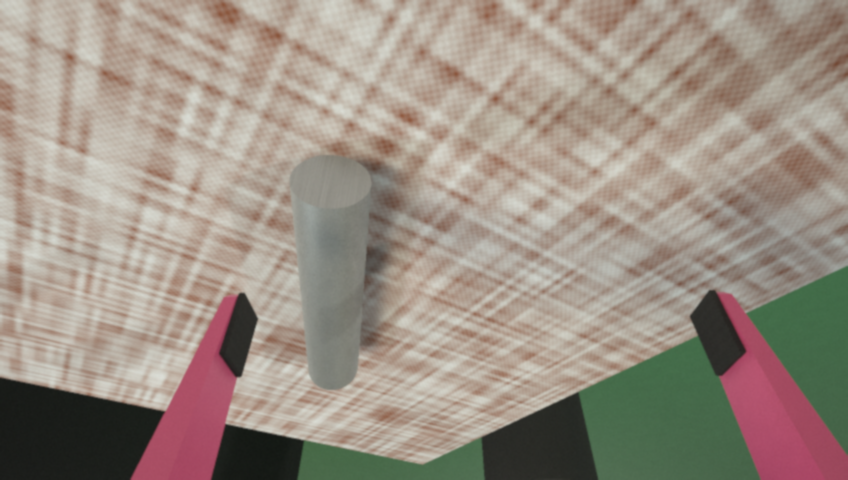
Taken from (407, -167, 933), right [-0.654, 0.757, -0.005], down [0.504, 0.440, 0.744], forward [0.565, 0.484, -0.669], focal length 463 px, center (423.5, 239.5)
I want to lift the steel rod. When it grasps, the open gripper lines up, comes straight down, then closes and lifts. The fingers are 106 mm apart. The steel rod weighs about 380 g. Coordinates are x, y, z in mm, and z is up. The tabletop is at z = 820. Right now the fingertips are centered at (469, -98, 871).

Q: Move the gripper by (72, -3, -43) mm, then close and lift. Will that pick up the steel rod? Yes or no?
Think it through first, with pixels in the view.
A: Open fingertips: (192, 288) and (466, 286)
Their height above the table: 8 mm
Way in: clear.
The fingers overlap it by 15 mm from their tips.
Width at the pads: 24 mm
Once gripped, the pads press on it about 10° from head-on.
Weight: about 380 g
Center of mass: (332, 296), 1 mm horizontally from the middle of where it's gripped
The pads can hold that.
Answer: Yes

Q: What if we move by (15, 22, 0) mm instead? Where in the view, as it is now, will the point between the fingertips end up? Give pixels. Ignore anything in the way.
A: (491, 356)

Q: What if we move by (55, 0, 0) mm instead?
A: (345, 380)

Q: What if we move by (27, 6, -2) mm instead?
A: (421, 347)
